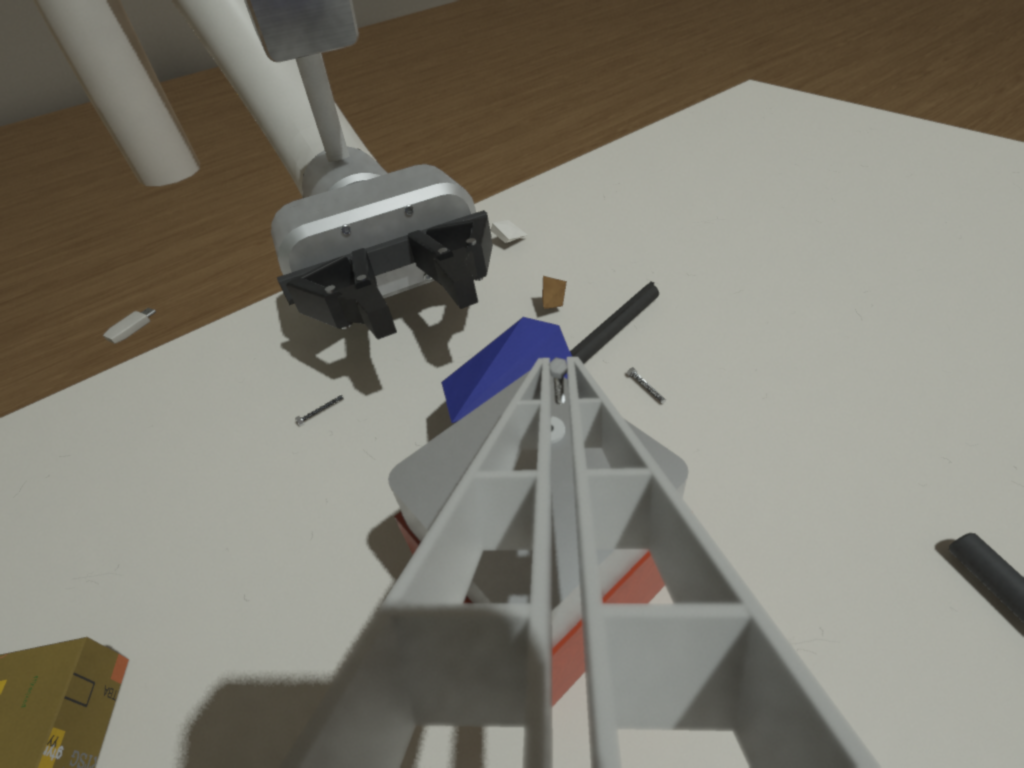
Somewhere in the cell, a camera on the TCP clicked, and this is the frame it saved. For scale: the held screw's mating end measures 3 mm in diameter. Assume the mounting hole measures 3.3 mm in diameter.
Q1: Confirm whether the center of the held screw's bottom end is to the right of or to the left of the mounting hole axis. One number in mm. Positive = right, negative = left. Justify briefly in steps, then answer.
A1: Leading end at (559, 400), mounting hole at (549, 428)
Gap along the axis ≈ 10.2 mm
Pushed straight in, it lands at (560, 421)
Its miss has a component of 12.0 px right
Scale that way ≈ 3.11 px/mm
Offset = 12.0 / 3.11 = 3.9 mm
=> +3.9
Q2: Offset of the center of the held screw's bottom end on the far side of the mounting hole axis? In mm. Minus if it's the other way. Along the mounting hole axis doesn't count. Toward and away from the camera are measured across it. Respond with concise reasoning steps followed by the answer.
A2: Leading end at (559, 400), mounting hole at (549, 428)
Gap along the axis ≈ 10.2 mm
Pushed straight in, it lands at (560, 421)
Its miss has a component of 5.7 px to the far side
Scale that way ≈ 2.41 px/mm
Offset = 5.7 / 2.41 = 2.4 mm
=> +2.4
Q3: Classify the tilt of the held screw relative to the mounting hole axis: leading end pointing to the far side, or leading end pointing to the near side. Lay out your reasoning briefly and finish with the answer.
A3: If it were straight, the held screw would be seen about 42° from end-on
It's seen about 21° from end-on
Its top leans 42 - 21 = 21° to the near side, so its leading end points to the far side
=> far side
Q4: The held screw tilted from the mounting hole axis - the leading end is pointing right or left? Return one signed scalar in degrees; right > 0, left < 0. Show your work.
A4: Leading end at (559, 400)
20 mm back along its center line: (558, 375)
If it were straight, that would be at (557, 353)
The difference has a component of 0.0 px right
At about 3.58 px/mm, that's 0.0 / 3.58 = 0.0 mm
Its top leans asin(0.0 / 20) = 0° that way
=> 0
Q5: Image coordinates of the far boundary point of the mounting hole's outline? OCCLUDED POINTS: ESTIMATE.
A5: (548, 424)
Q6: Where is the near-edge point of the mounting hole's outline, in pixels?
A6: (549, 432)
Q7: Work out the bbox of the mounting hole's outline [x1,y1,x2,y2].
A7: [544, 424, 554, 432]
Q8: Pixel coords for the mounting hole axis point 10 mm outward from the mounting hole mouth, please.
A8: (547, 407)
